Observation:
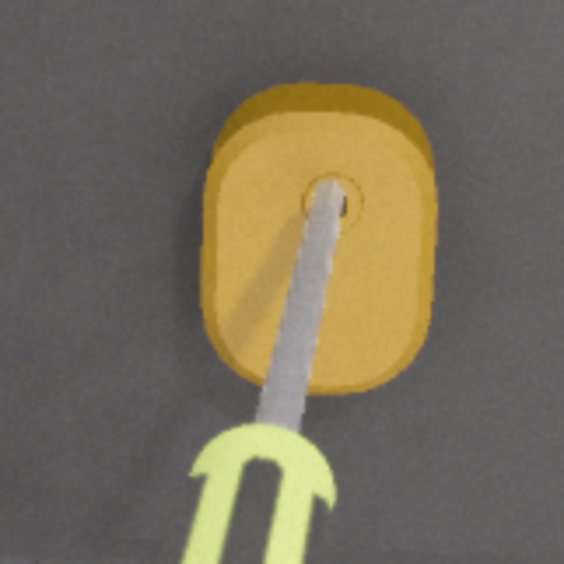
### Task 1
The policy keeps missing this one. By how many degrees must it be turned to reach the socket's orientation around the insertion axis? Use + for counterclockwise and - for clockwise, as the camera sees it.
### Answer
15°

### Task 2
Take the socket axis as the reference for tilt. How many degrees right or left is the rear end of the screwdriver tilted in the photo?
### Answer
3° left.

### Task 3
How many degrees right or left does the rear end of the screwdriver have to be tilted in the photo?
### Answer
3° right.

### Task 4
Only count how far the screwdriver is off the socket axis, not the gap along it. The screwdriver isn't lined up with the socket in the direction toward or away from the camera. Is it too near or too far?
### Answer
Too near
